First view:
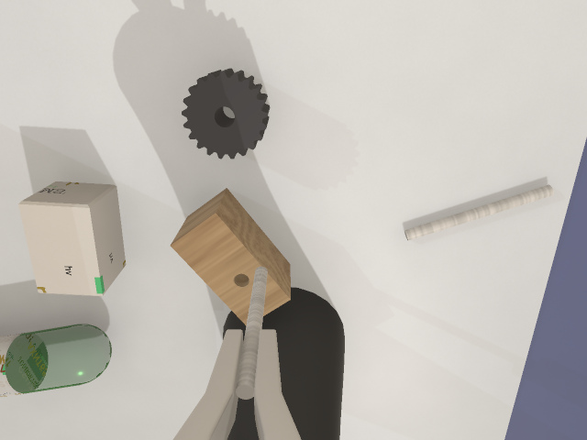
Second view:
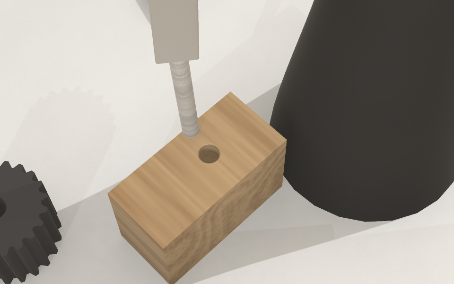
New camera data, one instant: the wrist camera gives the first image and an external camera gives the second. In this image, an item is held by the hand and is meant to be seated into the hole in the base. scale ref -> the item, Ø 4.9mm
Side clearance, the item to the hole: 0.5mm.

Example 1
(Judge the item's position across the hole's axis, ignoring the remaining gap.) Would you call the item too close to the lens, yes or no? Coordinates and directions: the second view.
No

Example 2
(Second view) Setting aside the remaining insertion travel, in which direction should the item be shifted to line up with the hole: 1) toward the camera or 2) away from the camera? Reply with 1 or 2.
1

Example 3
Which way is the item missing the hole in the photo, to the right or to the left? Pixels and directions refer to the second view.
It's missing it to the left.

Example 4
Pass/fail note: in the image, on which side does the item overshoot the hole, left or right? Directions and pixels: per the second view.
Left

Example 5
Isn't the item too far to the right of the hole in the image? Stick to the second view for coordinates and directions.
No

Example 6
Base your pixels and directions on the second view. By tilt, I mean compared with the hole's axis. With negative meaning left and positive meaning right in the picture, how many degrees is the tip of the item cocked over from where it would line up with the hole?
1.9°

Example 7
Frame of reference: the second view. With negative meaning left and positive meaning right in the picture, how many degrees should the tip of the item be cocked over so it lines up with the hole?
-1.9°
